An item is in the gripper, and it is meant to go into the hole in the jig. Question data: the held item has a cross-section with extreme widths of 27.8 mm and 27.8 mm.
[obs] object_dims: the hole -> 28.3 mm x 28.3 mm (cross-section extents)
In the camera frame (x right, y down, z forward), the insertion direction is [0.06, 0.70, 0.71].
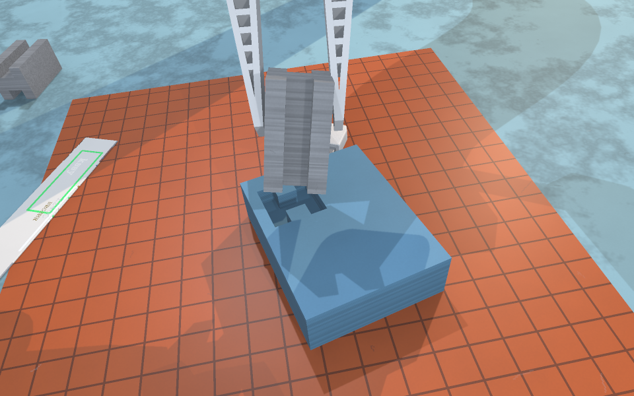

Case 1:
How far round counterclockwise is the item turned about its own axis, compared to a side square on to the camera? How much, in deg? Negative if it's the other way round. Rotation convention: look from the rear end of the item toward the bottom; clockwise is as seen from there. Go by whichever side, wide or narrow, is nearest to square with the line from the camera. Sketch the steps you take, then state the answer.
Across its bottom, its midline runs from [265, 179] to [323, 182]
Square to the camera, that would run from [265, 179] to [324, 182]
So it's rolled about 1° counterclockwise
Answer: 1

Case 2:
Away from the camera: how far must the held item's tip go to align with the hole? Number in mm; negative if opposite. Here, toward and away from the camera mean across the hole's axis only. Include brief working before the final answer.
Bottom at [294, 181], hole at [291, 199]
Gap along the axis ≈ 21.1 mm
Pushed straight in, it lands at [298, 211]
Its miss has a component of 12.5 px towards the camera
Scale that way ≈ 1.38 px/mm
Offset = 12.5 / 1.38 = 9.1 mm
Answer: 9.1

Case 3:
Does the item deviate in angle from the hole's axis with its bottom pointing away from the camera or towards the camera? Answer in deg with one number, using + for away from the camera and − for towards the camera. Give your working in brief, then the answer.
If it were straight, the item would be seen about 48° from end-on
It's seen about 67° from end-on
Its rear end leans 67 - 48 = 19° away from the camera, so its bottom points towards the camera
Answer: -19

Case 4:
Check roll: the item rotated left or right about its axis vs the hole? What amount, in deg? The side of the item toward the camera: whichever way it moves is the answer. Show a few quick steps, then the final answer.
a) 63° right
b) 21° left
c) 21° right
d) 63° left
Across its bottom, its midline runs from [265, 179] to [323, 182]
Matched to the hole, that would run from [266, 184] to [321, 178]
So it's rolled about 21° left
Answer: b

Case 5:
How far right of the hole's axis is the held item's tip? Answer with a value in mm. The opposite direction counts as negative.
3.1

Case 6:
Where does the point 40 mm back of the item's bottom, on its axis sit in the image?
[298, 96]

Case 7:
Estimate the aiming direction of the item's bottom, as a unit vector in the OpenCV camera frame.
[-0.07, 0.90, 0.43]

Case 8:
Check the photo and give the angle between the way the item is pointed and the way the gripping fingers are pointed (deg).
35°

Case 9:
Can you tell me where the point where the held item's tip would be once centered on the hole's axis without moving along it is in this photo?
[286, 169]
